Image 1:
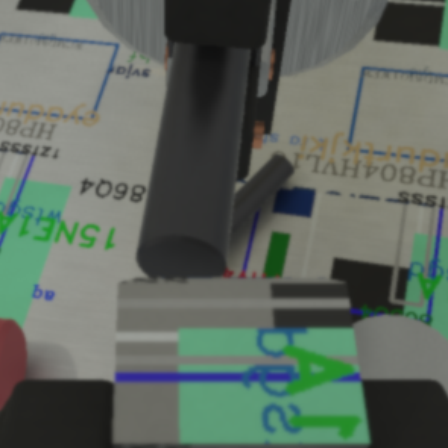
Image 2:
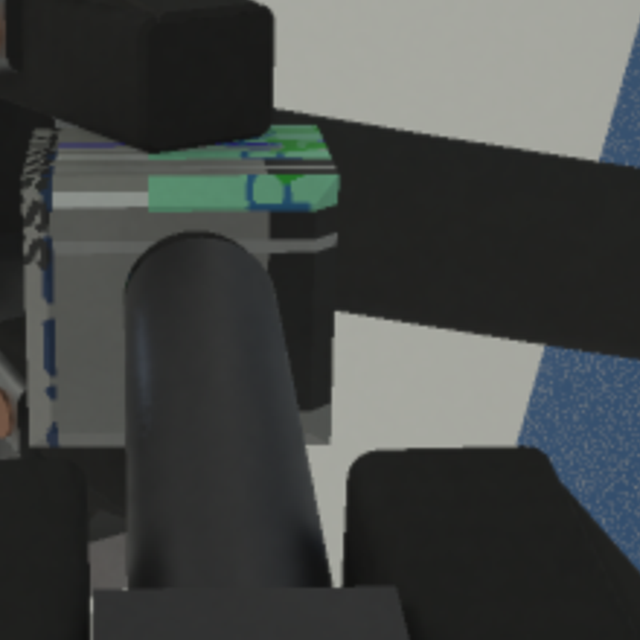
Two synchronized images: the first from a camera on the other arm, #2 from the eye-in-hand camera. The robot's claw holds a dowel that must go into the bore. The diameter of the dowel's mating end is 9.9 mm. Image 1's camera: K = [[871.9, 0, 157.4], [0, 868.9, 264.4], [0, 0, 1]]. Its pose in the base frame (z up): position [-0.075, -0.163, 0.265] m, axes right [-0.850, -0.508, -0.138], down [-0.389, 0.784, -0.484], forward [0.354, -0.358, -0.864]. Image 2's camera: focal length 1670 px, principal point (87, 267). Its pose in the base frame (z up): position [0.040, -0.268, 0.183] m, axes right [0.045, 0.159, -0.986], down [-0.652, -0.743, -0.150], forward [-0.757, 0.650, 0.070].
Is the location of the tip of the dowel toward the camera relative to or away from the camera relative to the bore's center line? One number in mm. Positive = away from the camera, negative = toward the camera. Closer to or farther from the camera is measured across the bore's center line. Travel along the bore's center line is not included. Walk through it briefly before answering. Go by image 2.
Image 2: tip at (199, 303), bore at (195, 299)
Image 1: tip at (180, 266), bore at (206, 332)
Let g be the gap along the axis, d the offset away from image 2's camera, and s the offset to the right in image 2
s ≈ 0.3 mm
In image 2 it looks 0.3 mm out along the axis: 0.32 g + 0.95 d = 0.3
In image 1 it looks 7.3 mm out along the axis: 0.87 g - 0.08 d - 0.49 s = 7.3
Solving: g = 8.3 mm, d = -2.5 mm
So: -2.5

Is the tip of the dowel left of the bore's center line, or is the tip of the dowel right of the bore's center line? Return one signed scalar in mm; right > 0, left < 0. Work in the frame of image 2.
0.3

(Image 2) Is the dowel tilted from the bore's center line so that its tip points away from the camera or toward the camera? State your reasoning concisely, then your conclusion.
If it were straight, the dowel would be seen about 19° from end-on
It's seen about 27° from end-on
Its back end leans 27 - 19 = 8° away from the camera, so its tip points toward the camera
So: Toward

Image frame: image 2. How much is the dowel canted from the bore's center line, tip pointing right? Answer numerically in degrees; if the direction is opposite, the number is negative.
0

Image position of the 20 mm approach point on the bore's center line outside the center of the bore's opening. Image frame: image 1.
(201, 182)

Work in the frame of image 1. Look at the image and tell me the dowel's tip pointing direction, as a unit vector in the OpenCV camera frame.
[-0.13, 0.81, -0.57]

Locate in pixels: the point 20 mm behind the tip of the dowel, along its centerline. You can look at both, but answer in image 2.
(216, 468)

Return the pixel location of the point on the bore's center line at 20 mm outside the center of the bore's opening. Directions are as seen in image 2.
(206, 409)

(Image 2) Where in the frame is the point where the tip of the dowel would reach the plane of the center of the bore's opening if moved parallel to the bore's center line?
(195, 265)

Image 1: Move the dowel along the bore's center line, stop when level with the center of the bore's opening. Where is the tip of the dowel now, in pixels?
(181, 333)
